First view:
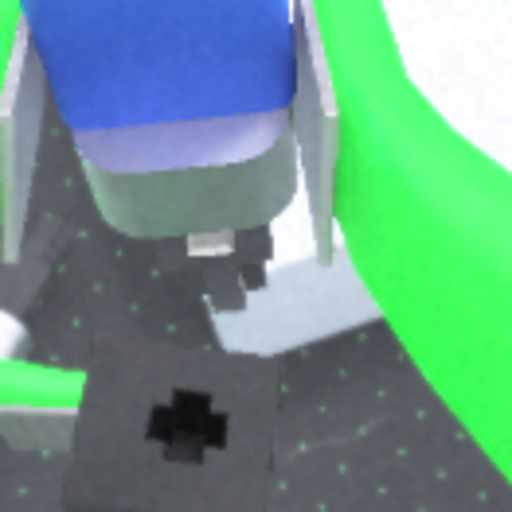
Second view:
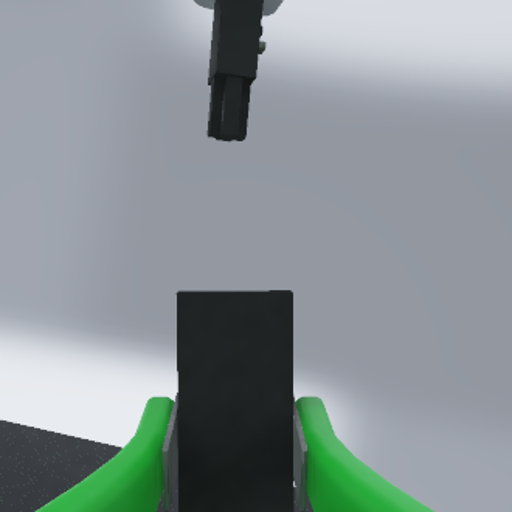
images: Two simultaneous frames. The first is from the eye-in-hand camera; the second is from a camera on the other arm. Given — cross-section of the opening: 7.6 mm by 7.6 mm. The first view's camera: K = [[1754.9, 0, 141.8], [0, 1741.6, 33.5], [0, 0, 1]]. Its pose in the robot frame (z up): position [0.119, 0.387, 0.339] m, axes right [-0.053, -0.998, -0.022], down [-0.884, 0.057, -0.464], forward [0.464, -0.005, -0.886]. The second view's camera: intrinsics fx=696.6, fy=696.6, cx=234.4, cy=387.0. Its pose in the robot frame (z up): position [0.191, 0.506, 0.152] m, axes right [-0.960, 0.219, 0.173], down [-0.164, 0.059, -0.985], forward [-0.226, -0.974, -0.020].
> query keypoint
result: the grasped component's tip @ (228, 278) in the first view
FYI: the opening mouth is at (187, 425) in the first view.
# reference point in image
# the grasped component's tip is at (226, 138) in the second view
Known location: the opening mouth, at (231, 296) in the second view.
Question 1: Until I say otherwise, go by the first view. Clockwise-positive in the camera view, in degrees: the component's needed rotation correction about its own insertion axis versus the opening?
10°
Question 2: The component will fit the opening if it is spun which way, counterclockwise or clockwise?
clockwise
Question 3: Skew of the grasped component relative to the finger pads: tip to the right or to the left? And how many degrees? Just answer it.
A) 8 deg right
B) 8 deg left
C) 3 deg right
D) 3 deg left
A
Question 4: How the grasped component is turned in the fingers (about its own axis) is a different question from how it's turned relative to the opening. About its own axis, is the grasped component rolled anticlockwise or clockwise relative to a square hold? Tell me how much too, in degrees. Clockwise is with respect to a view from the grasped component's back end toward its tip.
anticlockwise, 3 deg
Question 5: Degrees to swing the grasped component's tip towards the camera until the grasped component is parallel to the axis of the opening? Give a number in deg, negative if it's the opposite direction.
5
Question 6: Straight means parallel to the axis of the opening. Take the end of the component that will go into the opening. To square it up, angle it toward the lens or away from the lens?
Toward the lens
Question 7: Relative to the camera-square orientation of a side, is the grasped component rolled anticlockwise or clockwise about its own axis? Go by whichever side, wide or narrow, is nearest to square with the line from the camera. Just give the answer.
clockwise
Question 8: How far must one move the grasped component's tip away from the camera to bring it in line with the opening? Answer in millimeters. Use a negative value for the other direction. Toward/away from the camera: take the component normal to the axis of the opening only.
-0.3
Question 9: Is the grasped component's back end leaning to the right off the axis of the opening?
no
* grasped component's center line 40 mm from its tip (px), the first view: (165, 28)
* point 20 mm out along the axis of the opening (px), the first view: (188, 329)
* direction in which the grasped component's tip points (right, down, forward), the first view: [0.15, 0.55, 0.82]
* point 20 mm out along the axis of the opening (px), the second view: (230, 183)
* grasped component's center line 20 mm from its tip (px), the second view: (236, 20)
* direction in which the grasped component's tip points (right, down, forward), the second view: [-0.09, 0.98, 0.16]
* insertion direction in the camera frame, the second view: [0.01, 1.00, 0.05]
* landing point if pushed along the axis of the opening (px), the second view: (227, 297)
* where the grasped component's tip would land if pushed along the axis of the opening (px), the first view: (222, 423)
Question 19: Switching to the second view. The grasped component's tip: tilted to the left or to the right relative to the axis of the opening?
left
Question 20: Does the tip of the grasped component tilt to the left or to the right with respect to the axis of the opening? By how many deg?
left, 6 deg
